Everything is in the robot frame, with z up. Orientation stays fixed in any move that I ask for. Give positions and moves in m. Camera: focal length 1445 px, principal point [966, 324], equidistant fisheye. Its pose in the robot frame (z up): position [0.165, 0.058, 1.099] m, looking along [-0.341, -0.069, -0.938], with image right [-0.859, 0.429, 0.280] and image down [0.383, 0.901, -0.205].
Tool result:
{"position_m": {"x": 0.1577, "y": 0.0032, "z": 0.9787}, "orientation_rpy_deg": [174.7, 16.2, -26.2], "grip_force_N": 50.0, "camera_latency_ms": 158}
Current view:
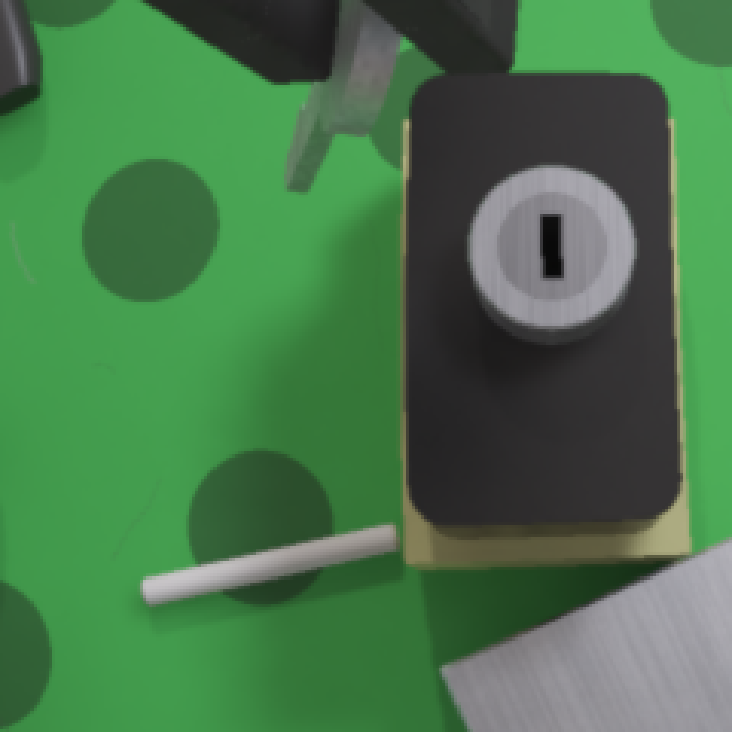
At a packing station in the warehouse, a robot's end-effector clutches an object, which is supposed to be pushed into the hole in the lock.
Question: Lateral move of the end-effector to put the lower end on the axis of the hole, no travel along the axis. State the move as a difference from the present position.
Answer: {"x": -0.0259, "y": 0.0129, "z": 0.0000}
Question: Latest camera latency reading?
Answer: 158 ms
